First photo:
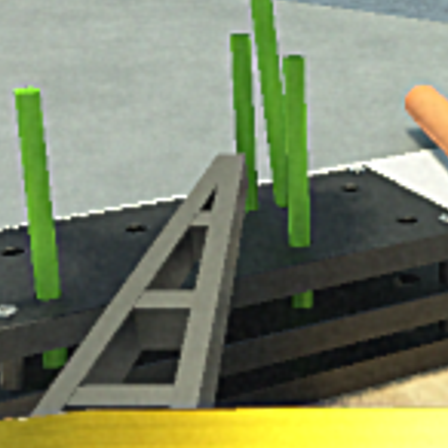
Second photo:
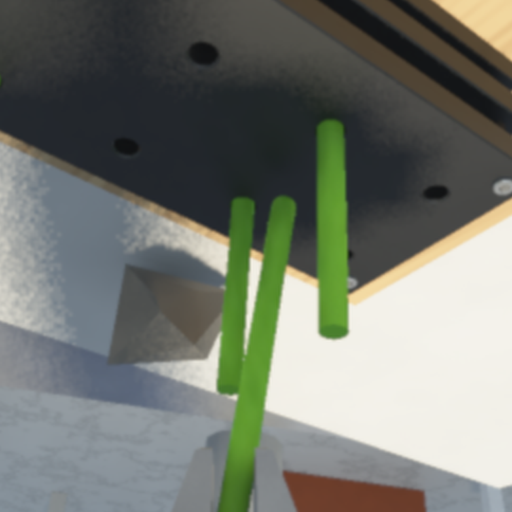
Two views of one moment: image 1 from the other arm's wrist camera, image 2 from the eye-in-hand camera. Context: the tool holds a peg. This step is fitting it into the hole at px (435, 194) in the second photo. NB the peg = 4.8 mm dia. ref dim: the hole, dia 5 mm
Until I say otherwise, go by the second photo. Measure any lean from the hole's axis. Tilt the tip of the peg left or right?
Left

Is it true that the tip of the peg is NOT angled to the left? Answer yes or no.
yes

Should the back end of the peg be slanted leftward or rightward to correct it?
It should be slanted rightward.

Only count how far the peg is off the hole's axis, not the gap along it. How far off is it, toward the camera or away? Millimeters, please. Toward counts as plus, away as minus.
+6.7 mm

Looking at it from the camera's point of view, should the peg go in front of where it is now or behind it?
behind

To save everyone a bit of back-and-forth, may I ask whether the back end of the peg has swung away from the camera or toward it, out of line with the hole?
Toward

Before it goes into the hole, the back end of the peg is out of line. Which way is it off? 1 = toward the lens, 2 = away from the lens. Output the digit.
1

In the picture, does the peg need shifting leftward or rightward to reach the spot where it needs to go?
It needs shifting rightward.
